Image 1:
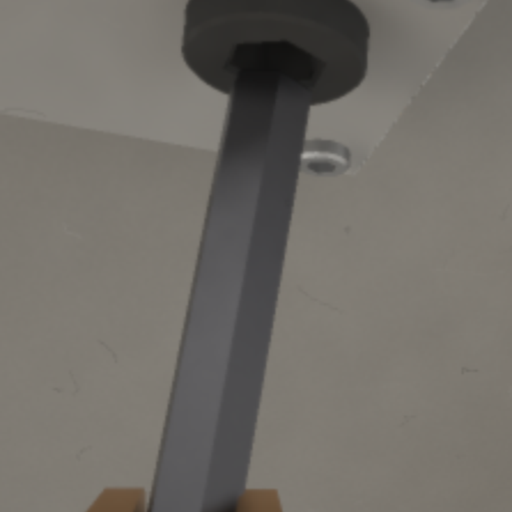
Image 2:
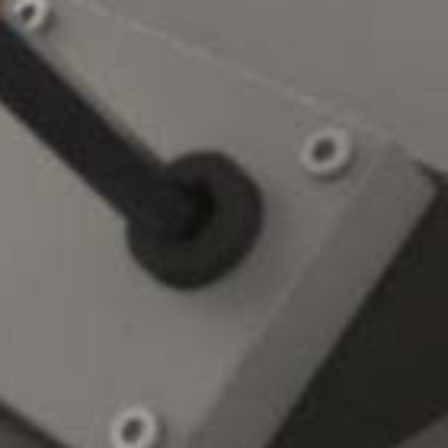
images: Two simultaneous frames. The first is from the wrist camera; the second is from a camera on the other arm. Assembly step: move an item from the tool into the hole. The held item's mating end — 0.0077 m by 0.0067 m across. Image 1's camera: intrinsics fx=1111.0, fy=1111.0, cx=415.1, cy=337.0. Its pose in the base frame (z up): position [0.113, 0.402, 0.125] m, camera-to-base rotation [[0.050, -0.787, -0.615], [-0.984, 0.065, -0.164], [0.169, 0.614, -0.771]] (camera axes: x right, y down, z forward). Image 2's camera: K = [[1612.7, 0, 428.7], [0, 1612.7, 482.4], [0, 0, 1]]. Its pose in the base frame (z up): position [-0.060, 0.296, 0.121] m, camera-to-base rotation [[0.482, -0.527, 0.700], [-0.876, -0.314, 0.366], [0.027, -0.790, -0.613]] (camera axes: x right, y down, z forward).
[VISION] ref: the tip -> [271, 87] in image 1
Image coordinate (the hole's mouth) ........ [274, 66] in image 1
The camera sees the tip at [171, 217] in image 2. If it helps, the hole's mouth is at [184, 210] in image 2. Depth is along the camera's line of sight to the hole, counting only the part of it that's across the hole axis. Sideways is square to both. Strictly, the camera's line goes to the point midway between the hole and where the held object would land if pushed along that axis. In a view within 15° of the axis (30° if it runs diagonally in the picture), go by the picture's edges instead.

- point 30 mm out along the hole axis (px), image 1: [246, 399]
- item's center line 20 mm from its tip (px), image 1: [233, 295]
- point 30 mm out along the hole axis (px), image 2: [22, 58]
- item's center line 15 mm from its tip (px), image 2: [90, 138]
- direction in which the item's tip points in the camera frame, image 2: [0.44, 0.42, 0.79]
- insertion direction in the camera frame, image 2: [0.40, 0.35, 0.85]
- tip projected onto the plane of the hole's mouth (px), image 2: [177, 223]
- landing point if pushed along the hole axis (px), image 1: [272, 75]

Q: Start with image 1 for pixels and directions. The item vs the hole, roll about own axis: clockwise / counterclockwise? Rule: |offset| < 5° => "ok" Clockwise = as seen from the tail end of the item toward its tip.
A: ok

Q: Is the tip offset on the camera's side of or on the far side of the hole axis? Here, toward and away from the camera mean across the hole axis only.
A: far side

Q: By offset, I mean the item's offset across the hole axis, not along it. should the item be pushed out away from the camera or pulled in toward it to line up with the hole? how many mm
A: pulled in toward the camera, 2 mm

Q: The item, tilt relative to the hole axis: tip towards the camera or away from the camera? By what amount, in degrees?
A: 3.3° away

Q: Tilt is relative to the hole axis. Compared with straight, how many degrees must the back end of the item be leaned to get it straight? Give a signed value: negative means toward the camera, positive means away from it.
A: +3.3°

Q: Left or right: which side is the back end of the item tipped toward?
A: Left
